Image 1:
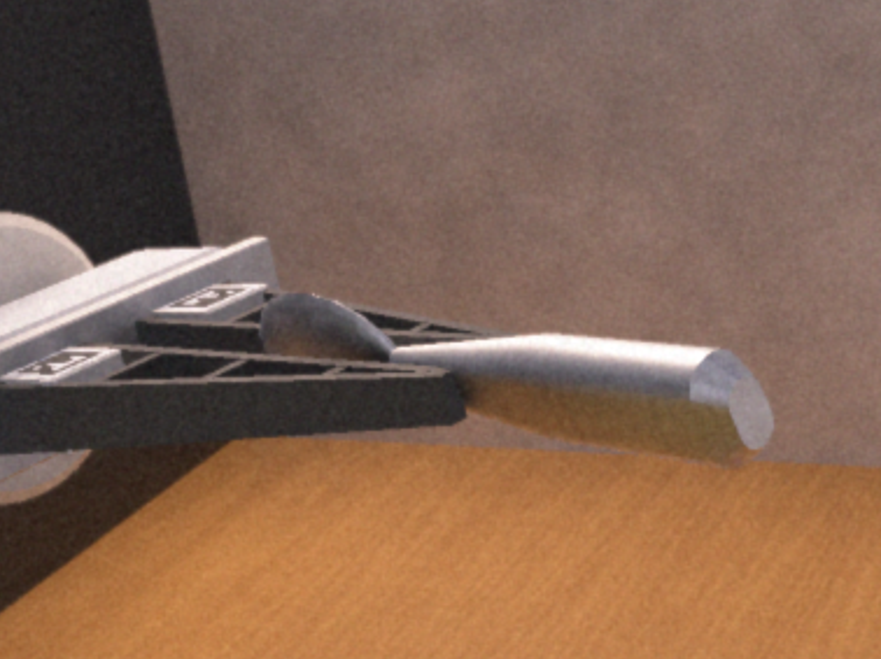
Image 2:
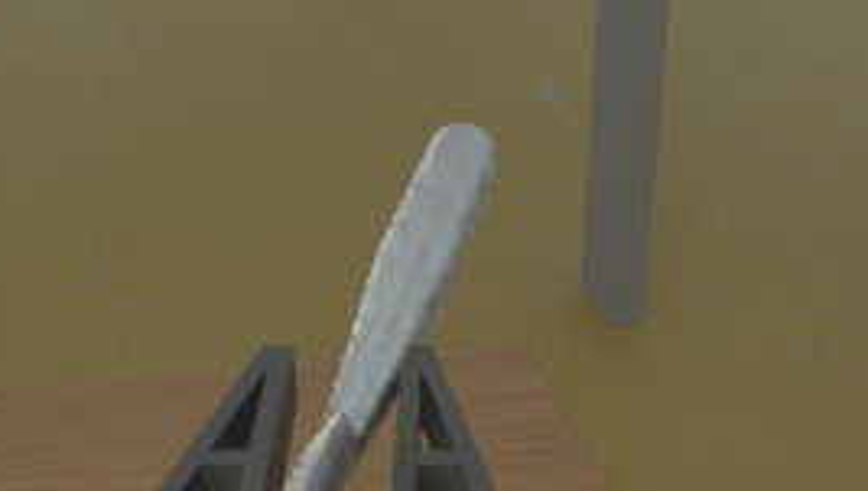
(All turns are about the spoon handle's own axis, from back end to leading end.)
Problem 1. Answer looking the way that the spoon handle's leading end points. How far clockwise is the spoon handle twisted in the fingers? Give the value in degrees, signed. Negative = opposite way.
15
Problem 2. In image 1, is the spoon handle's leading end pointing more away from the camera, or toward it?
toward
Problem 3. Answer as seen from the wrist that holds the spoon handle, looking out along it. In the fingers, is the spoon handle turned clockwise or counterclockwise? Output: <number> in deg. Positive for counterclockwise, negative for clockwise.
-15
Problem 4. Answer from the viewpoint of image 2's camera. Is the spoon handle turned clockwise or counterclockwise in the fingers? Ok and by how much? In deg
clockwise, 15°
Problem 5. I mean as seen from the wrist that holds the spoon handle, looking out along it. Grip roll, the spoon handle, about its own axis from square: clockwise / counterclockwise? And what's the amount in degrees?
clockwise, 15°
